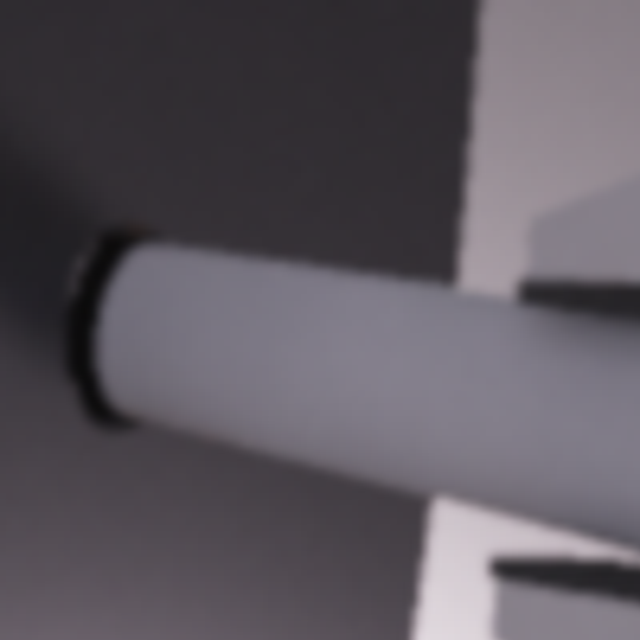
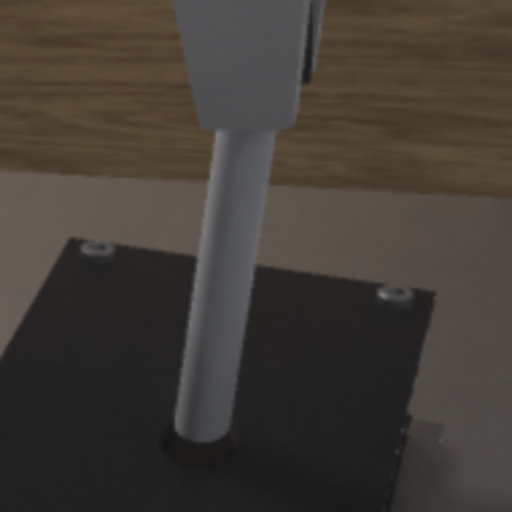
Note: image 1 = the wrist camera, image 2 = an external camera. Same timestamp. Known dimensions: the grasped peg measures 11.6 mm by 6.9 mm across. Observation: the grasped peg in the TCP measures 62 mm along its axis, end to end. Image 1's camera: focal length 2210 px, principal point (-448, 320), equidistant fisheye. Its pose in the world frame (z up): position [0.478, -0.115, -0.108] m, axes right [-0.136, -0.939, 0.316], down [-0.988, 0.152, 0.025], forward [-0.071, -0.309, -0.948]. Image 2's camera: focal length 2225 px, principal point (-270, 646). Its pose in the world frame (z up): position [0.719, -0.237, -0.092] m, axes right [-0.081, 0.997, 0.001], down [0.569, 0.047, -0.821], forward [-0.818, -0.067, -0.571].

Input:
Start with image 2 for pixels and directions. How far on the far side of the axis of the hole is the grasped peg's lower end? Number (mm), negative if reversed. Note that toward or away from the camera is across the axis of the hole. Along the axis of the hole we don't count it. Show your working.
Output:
Image 2: tip at (202, 423), hole at (198, 441)
Image 1: tip at (143, 330), hole at (124, 327)
Let g be the gap along the axis, d the offset away from image 2's camera, and s the offset to the right in image 2
s ≈ 0.1 mm
In image 2 it looks 2.3 mm out along the axis: 0.88 g + 0.48 d = 2.3
In image 1 it looks 0.1 mm across the axis (down is positive): 1.0 d + 0.04 s = 0.1
Solving: g = 2.6 mm, d = 0.1 mm
Answer: 0.1
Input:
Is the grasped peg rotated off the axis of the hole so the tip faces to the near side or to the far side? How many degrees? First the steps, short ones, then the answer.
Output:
If it were straight, the grasped peg would be seen about 62° from end-on
It's seen about 66° from end-on
Its back end leans 66 - 62 = 4° to the far side, so its tip points to the near side
Answer: 4° to the near side
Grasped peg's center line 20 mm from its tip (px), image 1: (322, 367)
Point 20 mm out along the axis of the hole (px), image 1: (302, 336)
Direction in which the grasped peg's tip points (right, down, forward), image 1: [-0.30, -0.11, 0.95]
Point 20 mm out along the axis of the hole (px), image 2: (218, 302)
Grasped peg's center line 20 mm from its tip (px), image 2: (224, 278)
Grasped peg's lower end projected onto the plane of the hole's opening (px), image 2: (199, 441)
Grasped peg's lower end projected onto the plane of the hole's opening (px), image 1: (122, 329)
